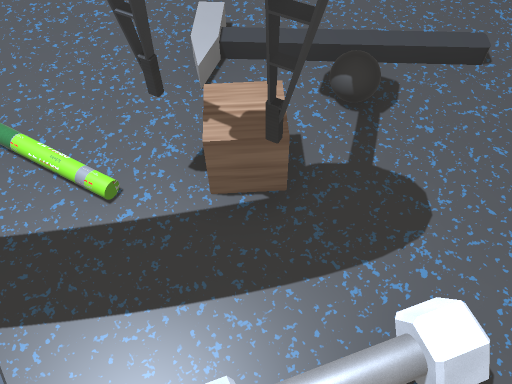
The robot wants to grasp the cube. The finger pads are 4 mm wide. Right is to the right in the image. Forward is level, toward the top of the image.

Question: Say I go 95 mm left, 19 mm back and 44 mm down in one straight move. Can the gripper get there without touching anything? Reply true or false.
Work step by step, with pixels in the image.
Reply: Path of the gripper's tip: (212, 114) to (82, 181)
Height above the table: 76 mm to 32 mm
Nothing is in the way.
Answer: true
